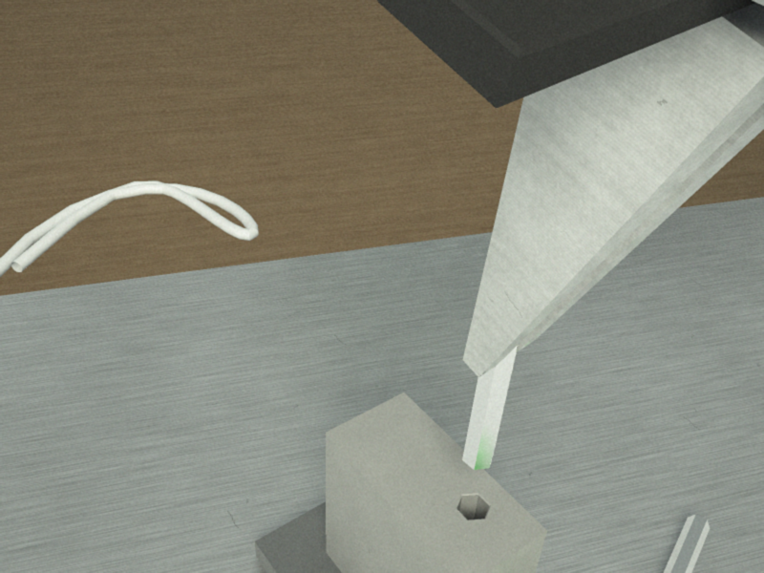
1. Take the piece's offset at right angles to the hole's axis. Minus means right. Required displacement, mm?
-1.0 mm
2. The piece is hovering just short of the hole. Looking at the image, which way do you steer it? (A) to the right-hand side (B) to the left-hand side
A
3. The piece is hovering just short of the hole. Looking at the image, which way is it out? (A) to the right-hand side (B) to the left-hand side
B
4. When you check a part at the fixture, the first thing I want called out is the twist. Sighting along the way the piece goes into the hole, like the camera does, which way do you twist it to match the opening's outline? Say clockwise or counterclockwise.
clockwise
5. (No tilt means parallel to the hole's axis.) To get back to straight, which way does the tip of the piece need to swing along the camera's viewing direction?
Away from the camera
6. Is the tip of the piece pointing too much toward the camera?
Yes
